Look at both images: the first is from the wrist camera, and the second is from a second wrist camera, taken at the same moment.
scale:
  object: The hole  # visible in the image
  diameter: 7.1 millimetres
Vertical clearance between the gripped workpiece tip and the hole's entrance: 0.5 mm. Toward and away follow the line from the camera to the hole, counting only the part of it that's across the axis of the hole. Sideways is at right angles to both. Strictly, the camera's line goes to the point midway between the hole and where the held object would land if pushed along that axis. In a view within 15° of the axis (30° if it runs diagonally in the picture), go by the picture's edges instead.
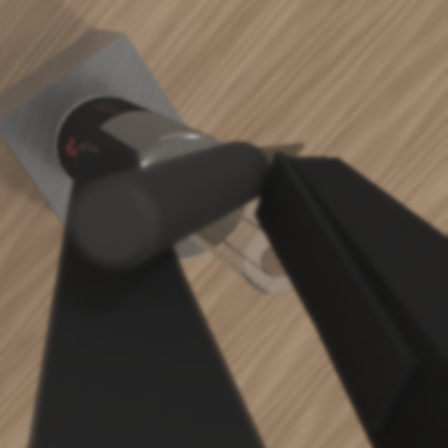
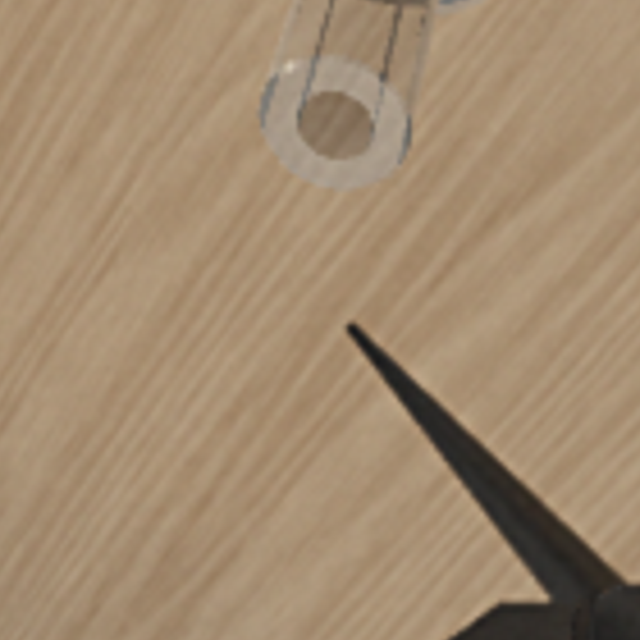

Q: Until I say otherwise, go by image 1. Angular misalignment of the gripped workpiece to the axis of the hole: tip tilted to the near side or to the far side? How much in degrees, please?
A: far side, 33°

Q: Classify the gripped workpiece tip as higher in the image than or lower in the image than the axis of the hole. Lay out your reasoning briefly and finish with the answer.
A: Tip at (300, 146), hole at (279, 260)
Gap along the axis ≈ 0.5 mm
Pushed straight in, it lands at (299, 145)
Its miss has a component of 111.6 px toward the top of the picture
Scale that way ≈ 5.42 px/mm
Offset = 111.6 / 5.42 = 20.6 mm
Answer: higher

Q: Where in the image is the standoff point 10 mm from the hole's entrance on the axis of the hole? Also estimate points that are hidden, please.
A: (303, 276)

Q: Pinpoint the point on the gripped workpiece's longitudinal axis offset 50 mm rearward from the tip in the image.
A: (235, 173)

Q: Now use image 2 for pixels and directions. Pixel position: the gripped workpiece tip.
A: (350, 327)

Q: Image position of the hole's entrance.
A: (335, 125)

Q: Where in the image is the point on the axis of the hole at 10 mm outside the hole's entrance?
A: (320, 184)

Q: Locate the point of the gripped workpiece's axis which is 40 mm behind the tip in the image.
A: (562, 564)

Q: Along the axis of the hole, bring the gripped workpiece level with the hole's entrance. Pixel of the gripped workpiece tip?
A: (351, 324)

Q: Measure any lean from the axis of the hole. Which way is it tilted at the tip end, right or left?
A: left
